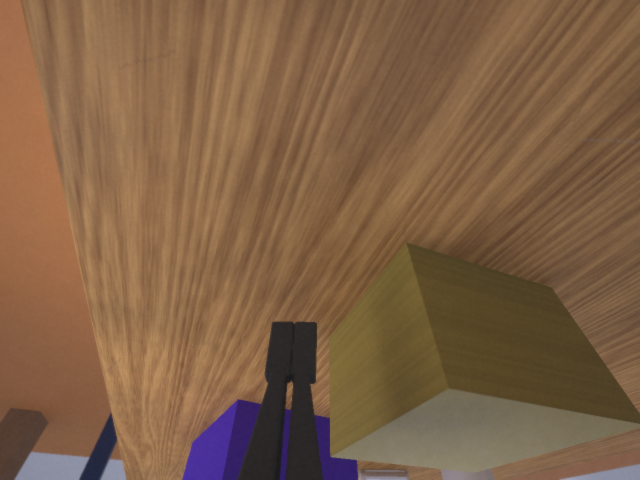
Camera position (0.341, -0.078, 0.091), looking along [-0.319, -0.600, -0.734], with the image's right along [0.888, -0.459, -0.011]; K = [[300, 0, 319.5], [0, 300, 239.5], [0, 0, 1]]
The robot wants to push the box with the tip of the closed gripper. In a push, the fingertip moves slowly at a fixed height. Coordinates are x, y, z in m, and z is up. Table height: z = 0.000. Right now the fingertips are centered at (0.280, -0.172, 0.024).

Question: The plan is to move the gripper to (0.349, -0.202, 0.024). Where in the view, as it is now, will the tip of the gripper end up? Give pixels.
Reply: (479, 321)

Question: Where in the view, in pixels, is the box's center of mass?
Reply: (444, 369)

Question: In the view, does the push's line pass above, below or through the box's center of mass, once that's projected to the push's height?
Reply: Above it

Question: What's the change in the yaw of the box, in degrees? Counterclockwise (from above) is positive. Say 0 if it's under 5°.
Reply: -38

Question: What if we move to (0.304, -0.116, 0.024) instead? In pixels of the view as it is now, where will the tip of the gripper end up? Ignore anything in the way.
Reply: (268, 212)

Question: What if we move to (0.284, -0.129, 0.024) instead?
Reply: (237, 261)

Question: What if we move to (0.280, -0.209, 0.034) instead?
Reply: (333, 384)

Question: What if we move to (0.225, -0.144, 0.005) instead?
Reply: (164, 291)

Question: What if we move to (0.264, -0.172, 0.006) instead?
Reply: (267, 302)
